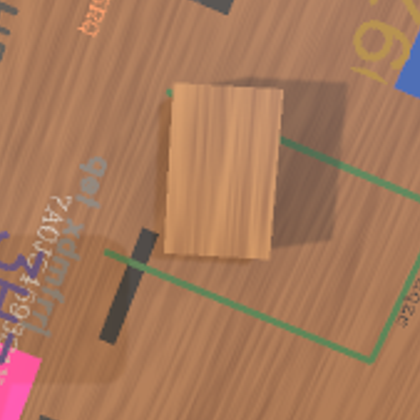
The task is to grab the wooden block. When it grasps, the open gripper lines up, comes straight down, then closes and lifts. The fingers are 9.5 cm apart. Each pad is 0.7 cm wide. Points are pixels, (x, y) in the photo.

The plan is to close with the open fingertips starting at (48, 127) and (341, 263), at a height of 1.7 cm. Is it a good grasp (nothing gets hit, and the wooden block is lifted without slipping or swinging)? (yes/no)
yes
